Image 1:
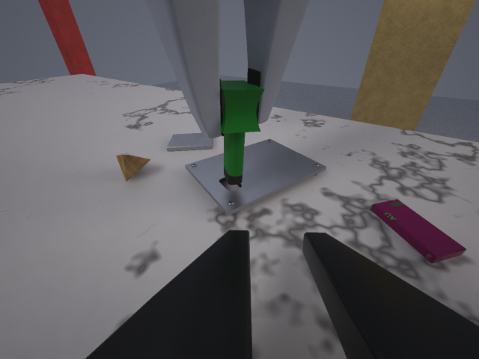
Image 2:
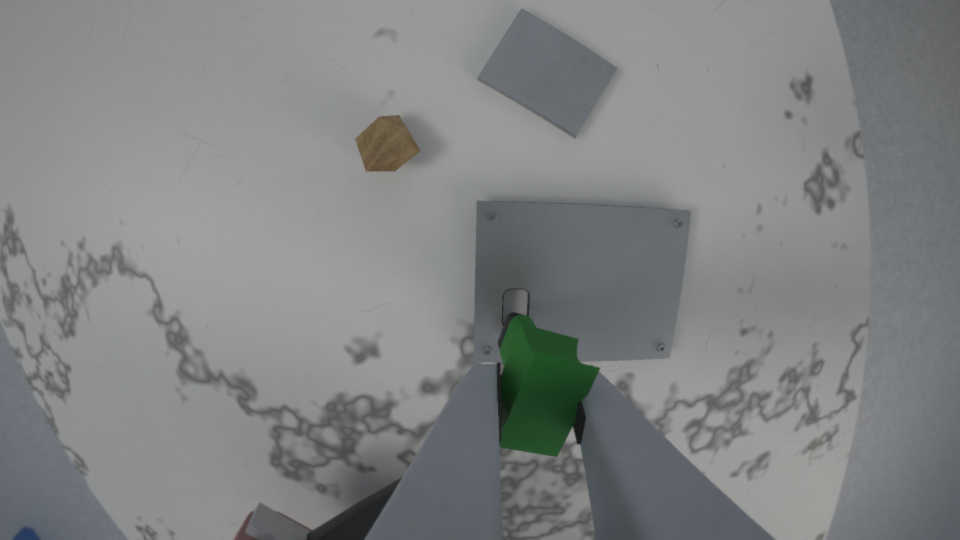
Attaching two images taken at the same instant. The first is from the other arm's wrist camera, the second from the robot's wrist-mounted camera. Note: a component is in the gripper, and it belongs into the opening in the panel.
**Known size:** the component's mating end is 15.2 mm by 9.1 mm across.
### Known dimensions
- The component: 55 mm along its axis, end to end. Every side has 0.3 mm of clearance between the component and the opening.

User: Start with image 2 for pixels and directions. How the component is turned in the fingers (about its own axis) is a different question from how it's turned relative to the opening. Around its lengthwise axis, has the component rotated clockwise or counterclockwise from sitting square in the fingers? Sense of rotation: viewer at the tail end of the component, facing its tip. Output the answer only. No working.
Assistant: clockwise
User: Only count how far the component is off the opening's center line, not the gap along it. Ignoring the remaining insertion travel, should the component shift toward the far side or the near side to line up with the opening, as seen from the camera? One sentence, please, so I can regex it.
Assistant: It should shift toward the near side.
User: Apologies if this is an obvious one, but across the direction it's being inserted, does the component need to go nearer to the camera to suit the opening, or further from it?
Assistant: nearer
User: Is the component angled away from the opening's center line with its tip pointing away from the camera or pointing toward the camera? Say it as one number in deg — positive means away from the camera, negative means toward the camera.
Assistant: -1
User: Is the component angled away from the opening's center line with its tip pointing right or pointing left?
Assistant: left
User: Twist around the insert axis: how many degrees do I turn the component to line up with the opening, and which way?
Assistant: 17°, counterclockwise
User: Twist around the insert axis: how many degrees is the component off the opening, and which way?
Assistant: 17°, clockwise
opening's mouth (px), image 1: (230, 183)
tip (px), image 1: (232, 178)
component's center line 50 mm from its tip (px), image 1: (234, 94)
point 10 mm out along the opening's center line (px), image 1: (229, 170)
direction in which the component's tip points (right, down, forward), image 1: [-0.04, 0.85, 0.53]
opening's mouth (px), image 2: (515, 308)
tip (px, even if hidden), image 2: (513, 331)
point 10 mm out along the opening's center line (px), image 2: (518, 318)
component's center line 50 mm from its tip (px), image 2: (543, 400)
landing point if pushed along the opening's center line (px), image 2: (511, 323)
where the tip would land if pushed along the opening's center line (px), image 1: (233, 188)
